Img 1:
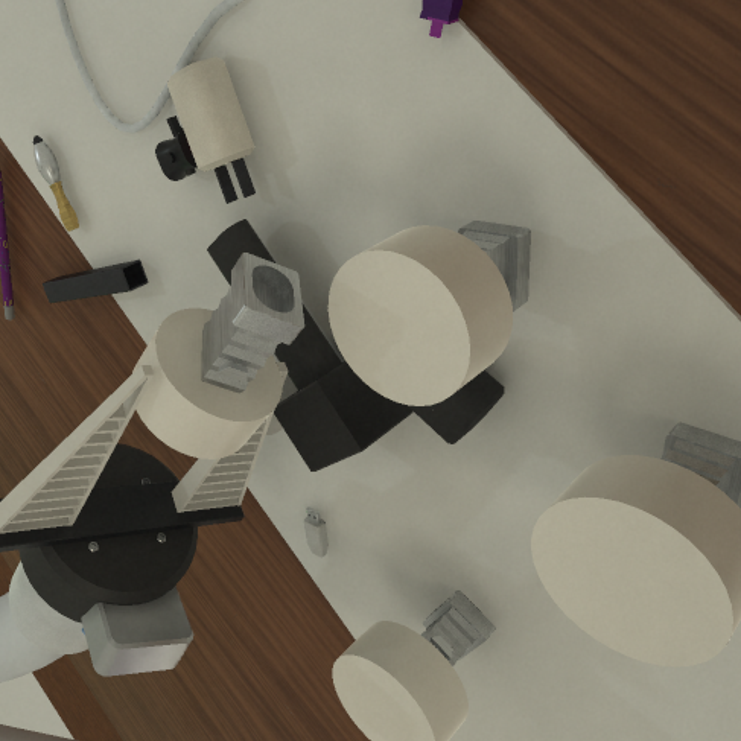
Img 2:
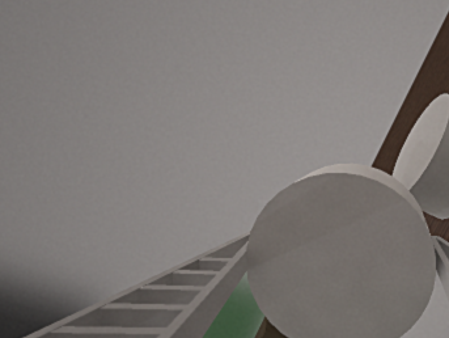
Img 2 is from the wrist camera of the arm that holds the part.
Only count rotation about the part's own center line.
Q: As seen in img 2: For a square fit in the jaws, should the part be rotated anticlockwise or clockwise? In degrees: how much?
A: 21° clockwise
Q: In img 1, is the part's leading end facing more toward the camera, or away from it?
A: Toward
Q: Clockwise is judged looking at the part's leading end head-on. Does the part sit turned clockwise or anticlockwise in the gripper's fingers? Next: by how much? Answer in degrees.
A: 21° clockwise
